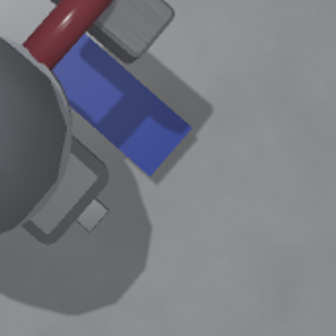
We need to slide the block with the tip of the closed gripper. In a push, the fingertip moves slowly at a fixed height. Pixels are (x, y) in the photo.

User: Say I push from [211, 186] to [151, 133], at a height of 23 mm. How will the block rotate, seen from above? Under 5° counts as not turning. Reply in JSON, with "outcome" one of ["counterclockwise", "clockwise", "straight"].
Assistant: {"outcome": "straight"}
